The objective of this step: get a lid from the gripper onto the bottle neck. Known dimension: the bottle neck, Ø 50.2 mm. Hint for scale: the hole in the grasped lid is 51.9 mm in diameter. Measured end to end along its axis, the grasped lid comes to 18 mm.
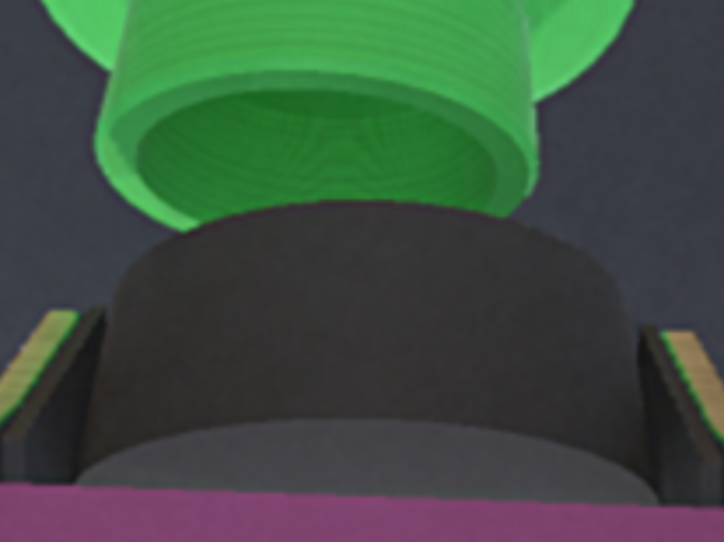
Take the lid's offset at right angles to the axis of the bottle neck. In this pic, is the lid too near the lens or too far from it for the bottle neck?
Too far

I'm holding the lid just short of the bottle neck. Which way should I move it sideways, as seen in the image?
Left.

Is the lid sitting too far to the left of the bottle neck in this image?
No

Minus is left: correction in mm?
-6.9 mm

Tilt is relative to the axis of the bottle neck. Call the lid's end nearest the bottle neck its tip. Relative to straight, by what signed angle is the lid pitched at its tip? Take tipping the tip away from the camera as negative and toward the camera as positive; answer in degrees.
-5°
